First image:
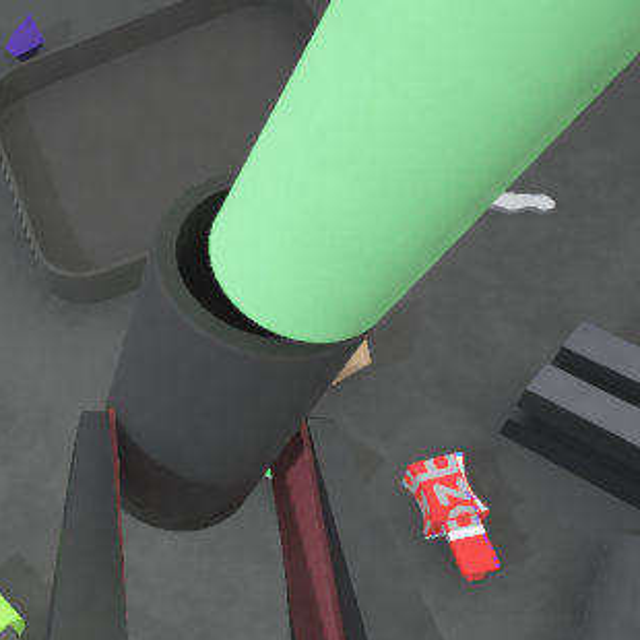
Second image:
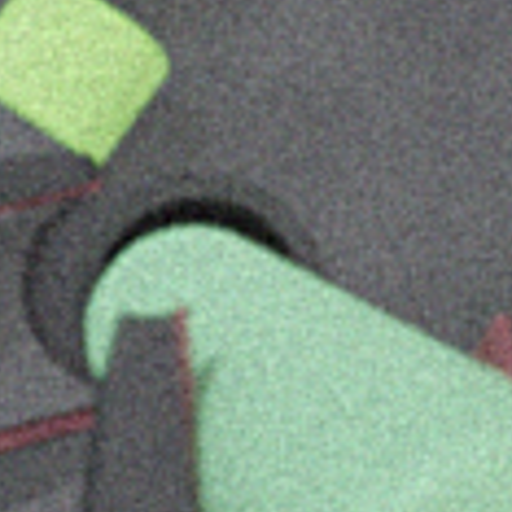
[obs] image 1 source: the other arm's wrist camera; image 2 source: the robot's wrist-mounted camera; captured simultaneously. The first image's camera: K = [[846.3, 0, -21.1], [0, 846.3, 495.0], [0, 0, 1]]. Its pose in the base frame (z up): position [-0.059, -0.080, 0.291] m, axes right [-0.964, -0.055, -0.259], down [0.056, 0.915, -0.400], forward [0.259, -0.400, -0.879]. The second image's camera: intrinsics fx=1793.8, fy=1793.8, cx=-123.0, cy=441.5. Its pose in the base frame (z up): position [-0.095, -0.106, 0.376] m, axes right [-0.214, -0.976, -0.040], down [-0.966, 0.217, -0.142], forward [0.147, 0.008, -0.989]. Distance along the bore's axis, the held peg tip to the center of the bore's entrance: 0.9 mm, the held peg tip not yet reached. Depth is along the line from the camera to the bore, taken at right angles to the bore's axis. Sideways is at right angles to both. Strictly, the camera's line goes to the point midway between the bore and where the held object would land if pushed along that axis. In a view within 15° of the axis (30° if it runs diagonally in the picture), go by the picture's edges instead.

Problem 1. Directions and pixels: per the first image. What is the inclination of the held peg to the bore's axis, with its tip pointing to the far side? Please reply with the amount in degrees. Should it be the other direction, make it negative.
0.2
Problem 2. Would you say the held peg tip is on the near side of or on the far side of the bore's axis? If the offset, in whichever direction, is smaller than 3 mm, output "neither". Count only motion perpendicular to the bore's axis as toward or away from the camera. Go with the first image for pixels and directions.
neither
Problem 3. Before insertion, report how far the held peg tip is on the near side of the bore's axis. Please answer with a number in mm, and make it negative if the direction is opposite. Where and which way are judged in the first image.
0.4
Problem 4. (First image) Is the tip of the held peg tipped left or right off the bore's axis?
left
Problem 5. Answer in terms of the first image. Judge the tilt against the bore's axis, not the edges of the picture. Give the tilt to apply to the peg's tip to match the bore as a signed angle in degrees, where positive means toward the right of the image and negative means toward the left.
+5.6°
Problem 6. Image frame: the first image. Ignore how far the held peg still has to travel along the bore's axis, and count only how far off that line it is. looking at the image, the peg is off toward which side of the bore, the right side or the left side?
the right side
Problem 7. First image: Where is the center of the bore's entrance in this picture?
(271, 258)
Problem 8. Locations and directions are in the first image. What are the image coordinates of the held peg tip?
(298, 265)
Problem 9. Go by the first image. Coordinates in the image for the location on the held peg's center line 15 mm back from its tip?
(383, 147)
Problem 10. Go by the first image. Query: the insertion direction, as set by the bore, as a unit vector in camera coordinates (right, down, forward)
[0.00, 0.40, 0.92]
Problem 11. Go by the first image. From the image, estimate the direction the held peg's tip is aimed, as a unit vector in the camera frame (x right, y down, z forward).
[-0.09, 0.35, 0.93]
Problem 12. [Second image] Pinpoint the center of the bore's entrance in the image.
(198, 302)
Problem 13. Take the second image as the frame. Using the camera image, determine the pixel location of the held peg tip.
(188, 329)
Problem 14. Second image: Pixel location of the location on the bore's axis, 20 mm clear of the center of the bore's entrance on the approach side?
(250, 313)
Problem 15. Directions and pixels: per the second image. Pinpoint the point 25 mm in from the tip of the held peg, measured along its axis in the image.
(244, 381)
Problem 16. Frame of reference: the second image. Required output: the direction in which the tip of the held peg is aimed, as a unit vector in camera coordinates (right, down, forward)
[0.01, -0.21, 0.98]
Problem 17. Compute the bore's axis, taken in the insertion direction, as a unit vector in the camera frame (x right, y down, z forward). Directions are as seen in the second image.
[-0.02, -0.12, 0.99]
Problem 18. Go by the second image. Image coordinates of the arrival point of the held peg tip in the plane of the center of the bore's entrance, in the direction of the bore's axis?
(186, 328)
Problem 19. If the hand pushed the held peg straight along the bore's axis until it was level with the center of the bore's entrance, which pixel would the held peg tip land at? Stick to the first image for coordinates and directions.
(294, 271)
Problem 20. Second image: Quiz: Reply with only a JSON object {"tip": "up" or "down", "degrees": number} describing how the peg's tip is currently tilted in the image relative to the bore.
{"tip": "up", "degrees": 5.4}
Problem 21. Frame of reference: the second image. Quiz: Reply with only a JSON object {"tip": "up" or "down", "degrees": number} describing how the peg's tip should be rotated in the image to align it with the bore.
{"tip": "down", "degrees": 5.4}
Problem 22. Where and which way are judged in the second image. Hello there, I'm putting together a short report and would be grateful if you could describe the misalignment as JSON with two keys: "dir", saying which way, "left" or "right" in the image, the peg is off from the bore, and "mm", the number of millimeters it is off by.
{"dir": "left", "mm": 1.0}
